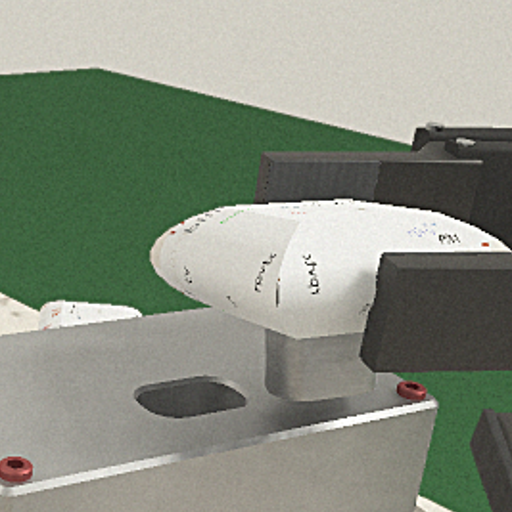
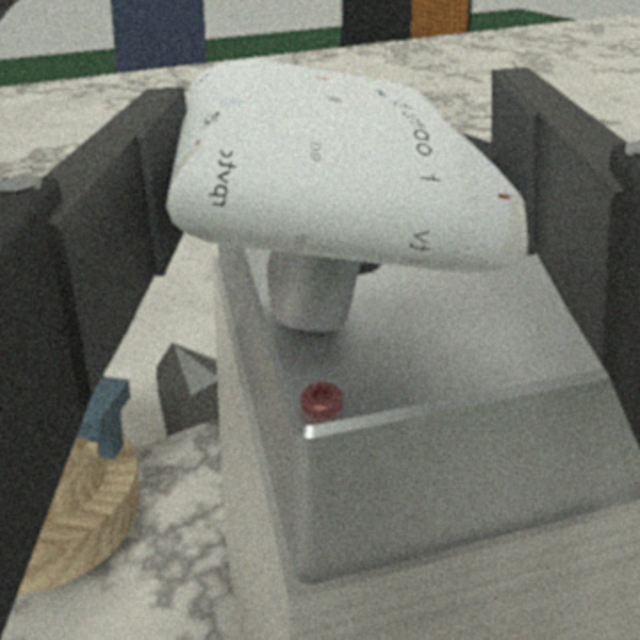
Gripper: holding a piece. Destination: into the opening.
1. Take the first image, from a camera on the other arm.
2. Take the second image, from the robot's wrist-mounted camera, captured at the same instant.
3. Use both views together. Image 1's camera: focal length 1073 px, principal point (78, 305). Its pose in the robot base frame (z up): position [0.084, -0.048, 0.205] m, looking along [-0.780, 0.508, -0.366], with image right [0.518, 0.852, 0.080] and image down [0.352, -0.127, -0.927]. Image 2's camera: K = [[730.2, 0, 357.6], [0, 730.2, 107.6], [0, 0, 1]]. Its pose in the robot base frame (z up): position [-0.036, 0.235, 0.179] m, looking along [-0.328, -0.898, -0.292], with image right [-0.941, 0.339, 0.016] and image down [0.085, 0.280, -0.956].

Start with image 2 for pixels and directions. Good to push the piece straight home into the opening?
Not yet. Swing the piece's top 11° to the left and 3° toward the viewer, pivoting on its lower end. Turn it 7° anticlockwise, as seen from its top. Shift the piece 6.9 mm to the right and 27.3 mm away from the viewer. Then guide it straight in.
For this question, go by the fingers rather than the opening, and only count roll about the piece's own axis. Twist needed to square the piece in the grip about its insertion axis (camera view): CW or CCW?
CW
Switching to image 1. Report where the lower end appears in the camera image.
(320, 389)
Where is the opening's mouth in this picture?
(192, 396)
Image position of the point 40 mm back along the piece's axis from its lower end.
(325, 211)
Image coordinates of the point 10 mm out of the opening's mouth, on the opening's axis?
(198, 355)
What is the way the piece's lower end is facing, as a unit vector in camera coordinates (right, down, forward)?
[0.01, 0.98, 0.20]
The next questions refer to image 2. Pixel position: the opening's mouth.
(338, 246)
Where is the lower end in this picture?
(304, 295)
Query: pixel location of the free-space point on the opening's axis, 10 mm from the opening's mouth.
(338, 206)
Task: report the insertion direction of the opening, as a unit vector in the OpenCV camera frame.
[-0.02, 0.96, 0.29]
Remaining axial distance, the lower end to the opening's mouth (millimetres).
3.9 mm
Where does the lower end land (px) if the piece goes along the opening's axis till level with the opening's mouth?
(304, 313)
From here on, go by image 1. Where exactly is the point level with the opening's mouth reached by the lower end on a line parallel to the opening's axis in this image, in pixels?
(317, 405)
